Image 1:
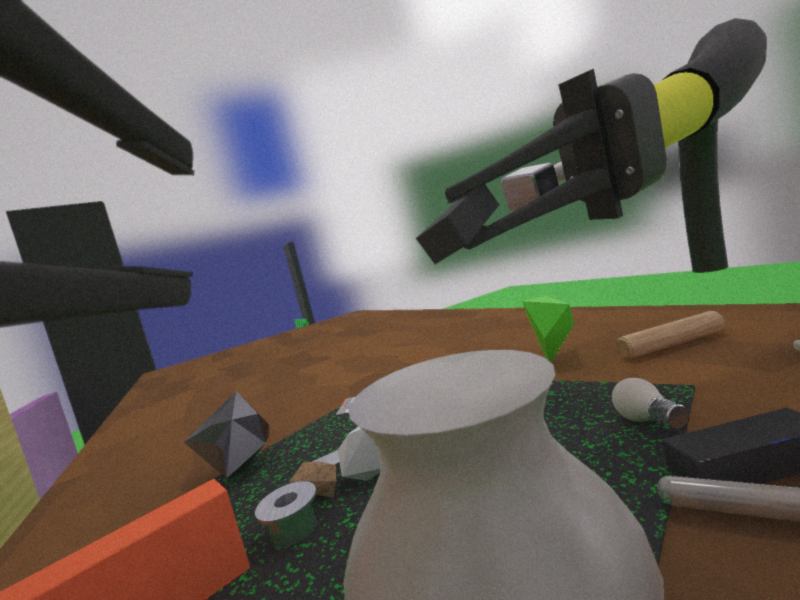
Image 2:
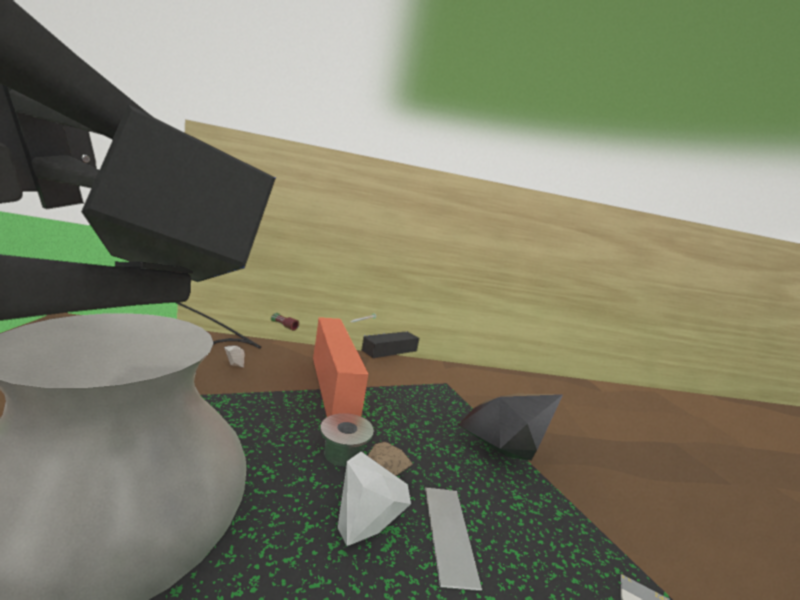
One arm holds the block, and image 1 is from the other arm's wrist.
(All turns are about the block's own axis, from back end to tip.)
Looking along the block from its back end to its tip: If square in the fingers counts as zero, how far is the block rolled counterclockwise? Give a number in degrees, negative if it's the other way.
-17.1
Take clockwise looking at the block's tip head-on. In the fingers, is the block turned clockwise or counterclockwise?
counterclockwise
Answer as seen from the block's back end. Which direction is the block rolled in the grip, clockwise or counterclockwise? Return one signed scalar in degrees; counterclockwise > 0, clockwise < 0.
-17.1
